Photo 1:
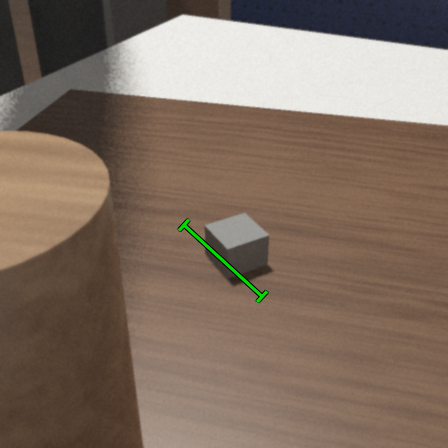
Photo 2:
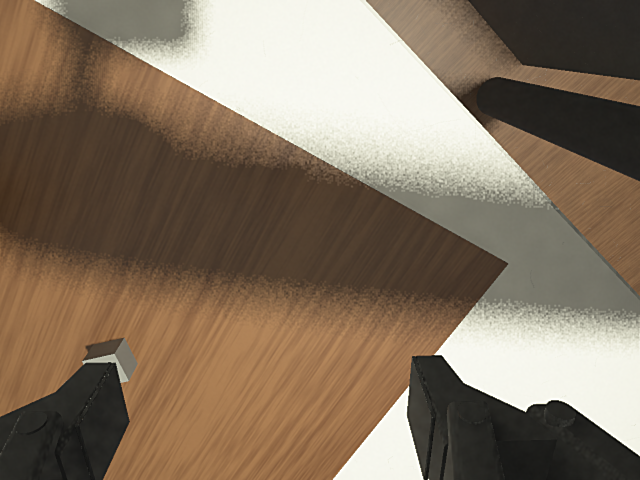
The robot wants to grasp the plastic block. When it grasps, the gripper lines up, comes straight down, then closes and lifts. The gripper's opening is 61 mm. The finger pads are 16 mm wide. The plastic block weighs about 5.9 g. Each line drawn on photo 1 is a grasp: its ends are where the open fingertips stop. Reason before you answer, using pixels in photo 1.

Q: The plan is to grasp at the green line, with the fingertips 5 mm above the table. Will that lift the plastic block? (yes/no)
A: Open fingertips: (183, 225) and (262, 296)
Way in: clear.
The fingers overlap it by 10 mm from their tips.
Width at the pads: 19 mm
Once gripped, the pads press on it head-on.
Weight: about 5.9 g
Center of mass: (236, 244), 7 mm horizontally from the middle of where it's gripped
The pads can hold that.
Answer: yes
